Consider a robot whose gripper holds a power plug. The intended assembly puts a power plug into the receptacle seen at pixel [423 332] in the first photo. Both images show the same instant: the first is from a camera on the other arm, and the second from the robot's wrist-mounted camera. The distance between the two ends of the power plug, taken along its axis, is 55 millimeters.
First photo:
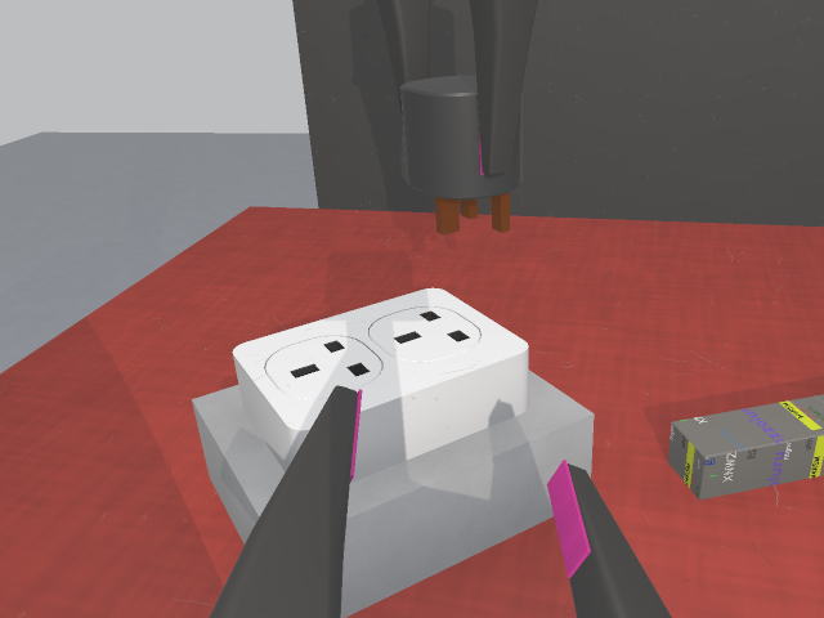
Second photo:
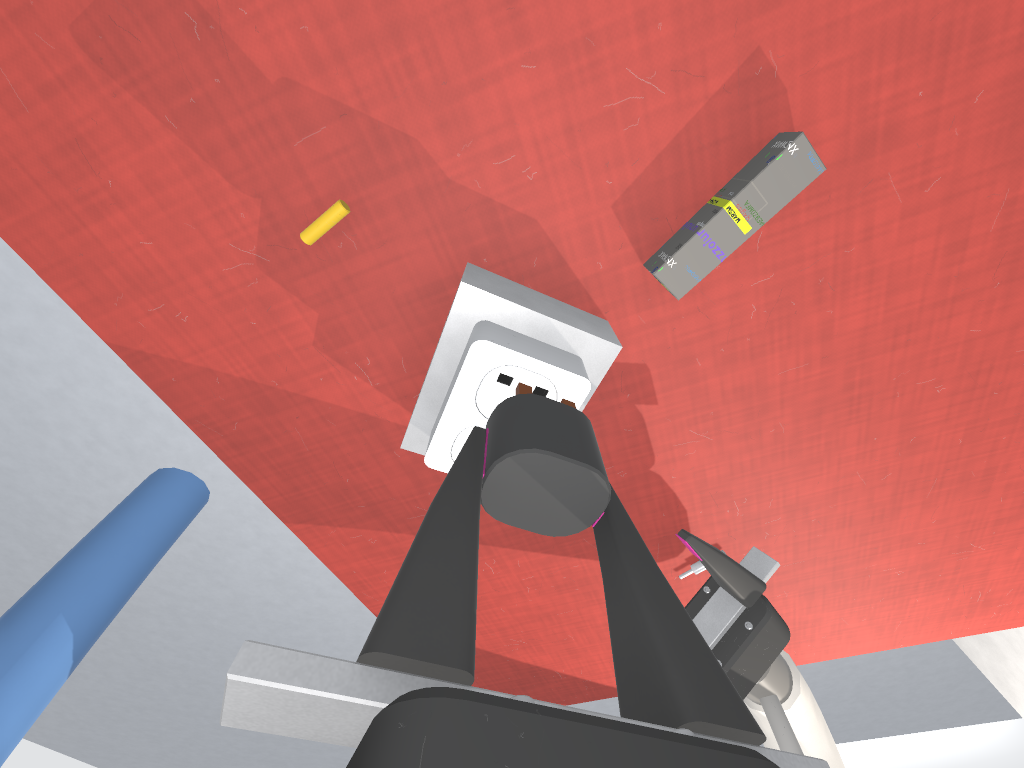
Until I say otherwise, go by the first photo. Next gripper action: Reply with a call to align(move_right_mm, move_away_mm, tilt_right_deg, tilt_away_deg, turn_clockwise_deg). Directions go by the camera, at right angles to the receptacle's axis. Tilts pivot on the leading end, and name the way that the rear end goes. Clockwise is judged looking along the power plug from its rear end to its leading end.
align(-18.3, -10.2, 0, -2, 0)

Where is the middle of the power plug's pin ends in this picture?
(464, 228)

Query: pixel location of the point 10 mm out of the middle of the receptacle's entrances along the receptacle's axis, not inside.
(422, 310)

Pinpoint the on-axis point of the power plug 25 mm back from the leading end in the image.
(462, 165)

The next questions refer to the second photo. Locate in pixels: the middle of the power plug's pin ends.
(536, 411)

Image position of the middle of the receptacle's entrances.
(516, 399)

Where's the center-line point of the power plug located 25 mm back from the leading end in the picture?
(539, 444)

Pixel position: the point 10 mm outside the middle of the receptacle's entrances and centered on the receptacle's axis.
(516, 408)

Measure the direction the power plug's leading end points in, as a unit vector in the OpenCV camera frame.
[0.00, -0.49, 0.87]

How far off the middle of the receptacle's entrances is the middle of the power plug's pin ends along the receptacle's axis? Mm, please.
39.7 mm

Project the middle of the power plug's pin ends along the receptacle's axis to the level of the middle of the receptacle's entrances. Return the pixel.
(532, 370)

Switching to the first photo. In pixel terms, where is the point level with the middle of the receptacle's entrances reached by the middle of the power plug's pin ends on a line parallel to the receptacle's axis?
(467, 318)
